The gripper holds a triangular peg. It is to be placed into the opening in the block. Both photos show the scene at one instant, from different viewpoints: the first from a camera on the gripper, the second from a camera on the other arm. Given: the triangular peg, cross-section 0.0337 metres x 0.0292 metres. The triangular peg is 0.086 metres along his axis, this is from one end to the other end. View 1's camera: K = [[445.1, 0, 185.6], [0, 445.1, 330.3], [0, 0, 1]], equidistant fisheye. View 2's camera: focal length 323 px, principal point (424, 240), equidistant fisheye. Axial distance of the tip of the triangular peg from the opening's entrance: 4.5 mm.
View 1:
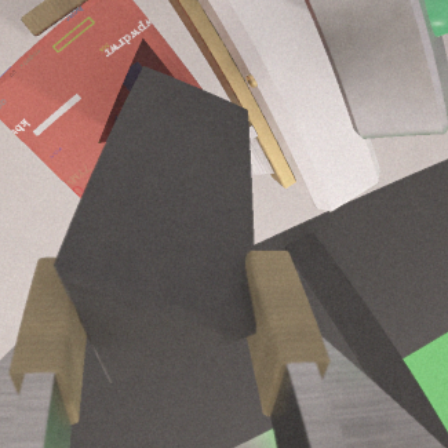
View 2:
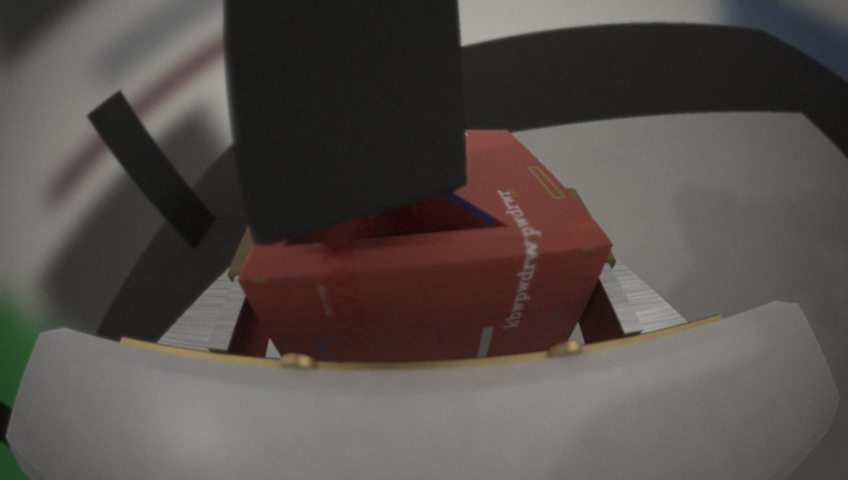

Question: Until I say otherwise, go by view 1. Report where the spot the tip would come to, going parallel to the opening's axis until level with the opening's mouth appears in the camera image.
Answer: (182, 107)
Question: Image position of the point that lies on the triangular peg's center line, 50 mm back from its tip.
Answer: (164, 207)
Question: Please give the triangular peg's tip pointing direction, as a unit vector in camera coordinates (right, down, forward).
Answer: [0.09, -0.80, 0.59]
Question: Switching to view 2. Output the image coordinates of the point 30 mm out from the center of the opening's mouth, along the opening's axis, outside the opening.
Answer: (381, 31)
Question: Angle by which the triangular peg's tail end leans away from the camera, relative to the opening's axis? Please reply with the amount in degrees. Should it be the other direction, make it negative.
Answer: 15.3
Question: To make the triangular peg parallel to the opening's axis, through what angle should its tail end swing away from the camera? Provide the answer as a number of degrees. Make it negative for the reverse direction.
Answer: -15.3
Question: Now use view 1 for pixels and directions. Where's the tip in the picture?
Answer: (184, 111)
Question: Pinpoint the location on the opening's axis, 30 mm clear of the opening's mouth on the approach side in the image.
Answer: (158, 132)
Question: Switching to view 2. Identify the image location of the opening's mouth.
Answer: (392, 201)
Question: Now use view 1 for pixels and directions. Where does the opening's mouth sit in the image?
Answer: (151, 103)
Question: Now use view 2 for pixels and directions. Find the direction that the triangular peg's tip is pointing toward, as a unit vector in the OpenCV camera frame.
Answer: [0.06, 0.92, 0.39]
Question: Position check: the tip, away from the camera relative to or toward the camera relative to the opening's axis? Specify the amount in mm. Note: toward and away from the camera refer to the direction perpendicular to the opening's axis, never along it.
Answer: toward, 6.4 mm
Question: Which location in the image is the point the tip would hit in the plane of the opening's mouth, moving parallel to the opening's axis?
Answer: (351, 226)
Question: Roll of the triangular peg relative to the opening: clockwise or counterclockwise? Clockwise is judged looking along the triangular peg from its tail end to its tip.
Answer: counterclockwise
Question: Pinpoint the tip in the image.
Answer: (347, 203)
